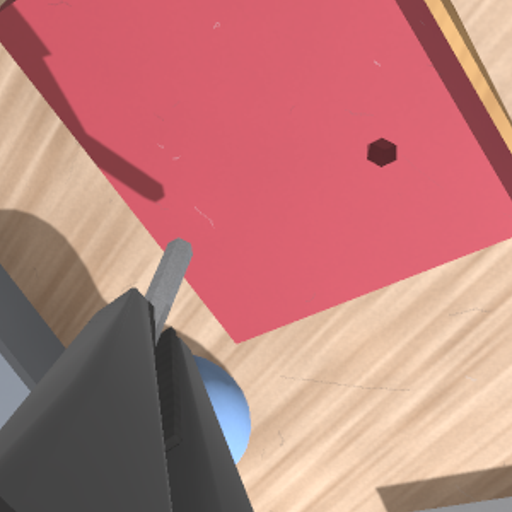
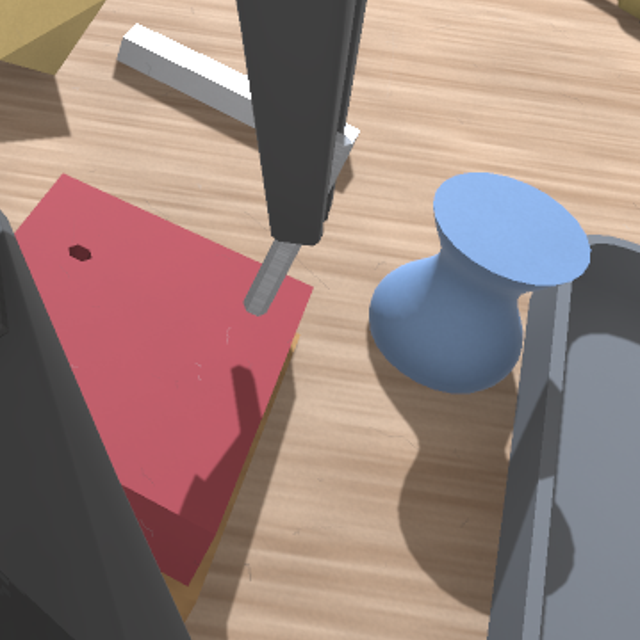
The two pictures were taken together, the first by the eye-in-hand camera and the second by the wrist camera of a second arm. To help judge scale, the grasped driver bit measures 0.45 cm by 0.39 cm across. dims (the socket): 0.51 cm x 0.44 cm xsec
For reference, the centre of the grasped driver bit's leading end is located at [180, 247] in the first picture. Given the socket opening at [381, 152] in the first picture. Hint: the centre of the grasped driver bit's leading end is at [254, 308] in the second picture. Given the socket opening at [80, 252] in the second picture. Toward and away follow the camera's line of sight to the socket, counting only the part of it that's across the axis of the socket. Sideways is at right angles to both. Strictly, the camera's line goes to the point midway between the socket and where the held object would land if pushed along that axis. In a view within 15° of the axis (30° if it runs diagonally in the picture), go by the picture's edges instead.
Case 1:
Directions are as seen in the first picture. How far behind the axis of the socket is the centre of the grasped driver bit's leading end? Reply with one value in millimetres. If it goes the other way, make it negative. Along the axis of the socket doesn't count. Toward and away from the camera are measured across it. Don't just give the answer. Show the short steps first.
The first picture: leading end at [180, 247], socket at [381, 152]
The second picture: leading end at [254, 308], socket at [80, 252]
Let g be the gap along the axis, d the offset away from the first picture's camera, and s the offset to the right in the first picture
s ≈ -25.4 mm
In the first picture it looks 20.0 mm out along the axis: 0.5 g + 0.86 d + 0.14 s = 20.0
In the second picture it looks 1.0 mm out along the axis: 0.79 g + 0.33 d + 0.52 s = 1.0
Solving: g = 8.6 mm, d = 22.4 mm
Answer: +22.4
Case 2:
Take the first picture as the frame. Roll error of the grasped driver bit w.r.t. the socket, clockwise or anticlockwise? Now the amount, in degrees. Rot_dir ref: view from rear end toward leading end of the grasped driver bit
anticlockwise, 2 degrees
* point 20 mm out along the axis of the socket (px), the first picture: [367, 225]
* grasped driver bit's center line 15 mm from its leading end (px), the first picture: [156, 305]
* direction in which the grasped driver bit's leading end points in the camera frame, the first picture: [0.27, -0.65, 0.71]
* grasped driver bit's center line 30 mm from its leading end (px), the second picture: [320, 179]
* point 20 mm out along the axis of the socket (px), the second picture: [107, 173]
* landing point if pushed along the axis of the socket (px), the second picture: [238, 341]
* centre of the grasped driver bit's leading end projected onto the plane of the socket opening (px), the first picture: [193, 219]
